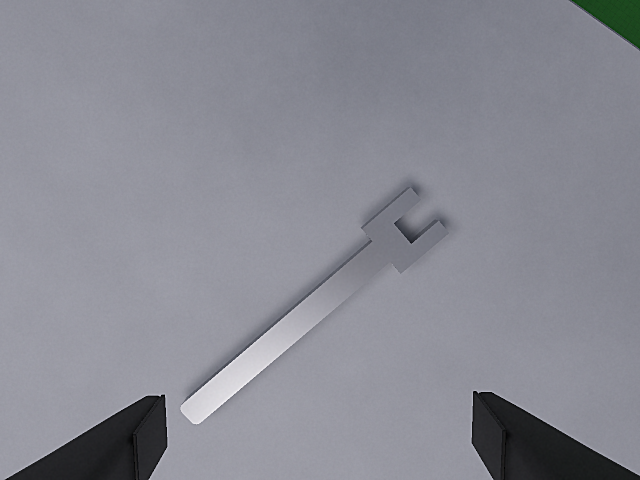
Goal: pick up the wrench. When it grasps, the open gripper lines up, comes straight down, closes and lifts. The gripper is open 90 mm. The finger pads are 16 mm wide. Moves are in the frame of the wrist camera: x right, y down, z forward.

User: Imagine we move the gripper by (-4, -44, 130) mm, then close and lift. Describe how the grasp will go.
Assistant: A finger hits the wrench on the way in.

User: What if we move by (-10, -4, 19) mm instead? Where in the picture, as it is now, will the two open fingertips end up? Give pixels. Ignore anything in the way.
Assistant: (154, 385) and (423, 382)

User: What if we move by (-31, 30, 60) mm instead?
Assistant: (139, 436) and (353, 434)
